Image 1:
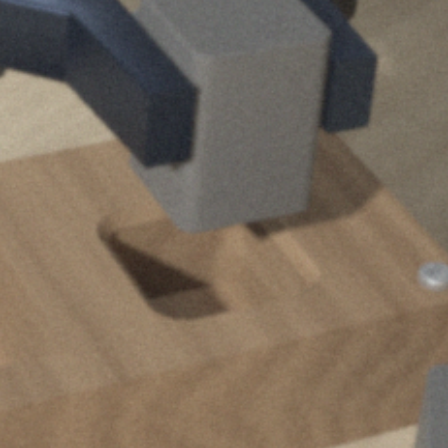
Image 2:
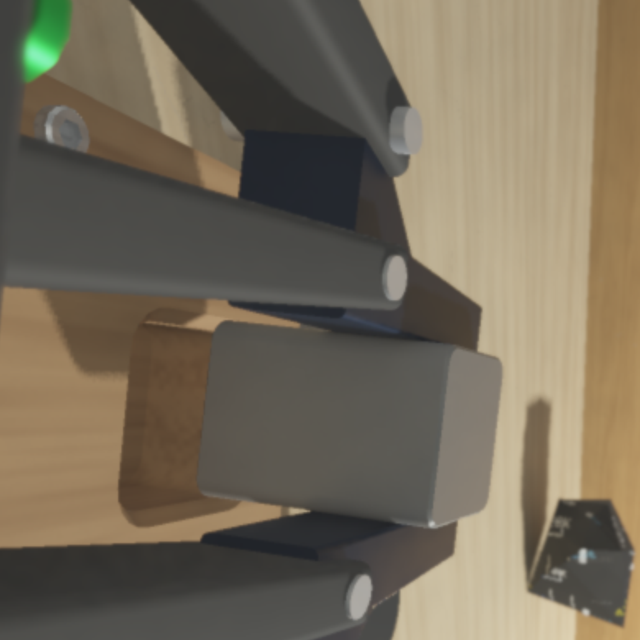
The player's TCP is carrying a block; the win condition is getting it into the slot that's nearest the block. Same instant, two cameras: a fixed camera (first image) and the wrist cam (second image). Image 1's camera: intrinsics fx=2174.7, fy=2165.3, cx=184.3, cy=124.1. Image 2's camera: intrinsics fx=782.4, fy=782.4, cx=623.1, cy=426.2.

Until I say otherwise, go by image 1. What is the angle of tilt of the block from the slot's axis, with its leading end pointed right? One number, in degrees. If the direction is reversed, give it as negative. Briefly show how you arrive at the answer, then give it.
Leading end at x=218, y=185
30 mm back along its center line: x=234, y=19
If it were straight, that would be at x=237, y=22
The difference has a component of 3.0 px left
At about 6.65 px/mm, that's 3.0 / 6.65 = 0.5 mm
Its tail end leans asin(0.5 / 30) = 1° that way, so its leading end points right
Answer: 1
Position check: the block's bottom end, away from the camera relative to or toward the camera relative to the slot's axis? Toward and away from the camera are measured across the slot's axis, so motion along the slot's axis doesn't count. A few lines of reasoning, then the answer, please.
Image 1: leading end at x=218, y=185, slot at x=207, y=252
Image 2: leading end at x=256, y=409, slot at x=200, y=417
Let g be the gap along the axis, d the offset away from image 1's camera, and s the offset to the right in image 1
s ≈ 0.5 mm
In image 1 it looks 10.7 mm out along the axis: 0.81 g + 0.59 d = 10.7
In image 2 it looks 6.7 mm out along the axis: 0.82 g - 0.51 d + 0.24 s = 6.7
Solving: g = 10.4 mm, d = 3.8 mm
Answer: away
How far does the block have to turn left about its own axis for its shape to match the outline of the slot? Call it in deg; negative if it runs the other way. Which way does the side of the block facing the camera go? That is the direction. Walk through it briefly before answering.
Across its leading end, its midline runs from x=155, y=197 to x=280, y=173
Matched to the slot, that would run from x=155, y=198 to x=279, y=172
So it's rolled about 1° left
Answer: -1
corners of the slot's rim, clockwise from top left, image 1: x=100, y=222, x=242, y=192, x=317, y=282, x=169, y=316
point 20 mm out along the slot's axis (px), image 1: x=219, y=148
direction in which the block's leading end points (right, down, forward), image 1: [-0.07, 0.85, 0.52]
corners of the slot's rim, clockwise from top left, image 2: x=145, y=318, x=260, y=337, x=244, y=495, x=126, y=517
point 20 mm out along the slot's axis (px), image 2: x=330, y=433
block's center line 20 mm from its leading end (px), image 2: x=391, y=426
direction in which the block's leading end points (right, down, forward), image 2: [-0.98, -0.12, 0.14]
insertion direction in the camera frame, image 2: [-0.99, -0.12, 0.11]
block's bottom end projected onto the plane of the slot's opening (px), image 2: x=188, y=400
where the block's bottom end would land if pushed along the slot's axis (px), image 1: x=212, y=238
